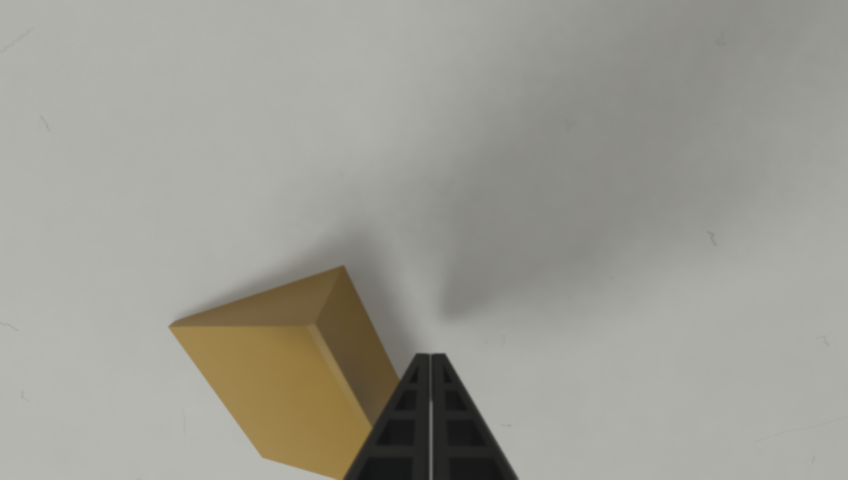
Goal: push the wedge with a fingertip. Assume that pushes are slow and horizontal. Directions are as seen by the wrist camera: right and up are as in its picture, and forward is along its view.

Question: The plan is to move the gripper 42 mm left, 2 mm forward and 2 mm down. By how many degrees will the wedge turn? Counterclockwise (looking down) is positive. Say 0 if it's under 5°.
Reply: 24

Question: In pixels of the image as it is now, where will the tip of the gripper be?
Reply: (268, 375)

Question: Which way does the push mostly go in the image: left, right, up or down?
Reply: left

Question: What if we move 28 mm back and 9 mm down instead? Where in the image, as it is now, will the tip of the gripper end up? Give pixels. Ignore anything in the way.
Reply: (433, 472)
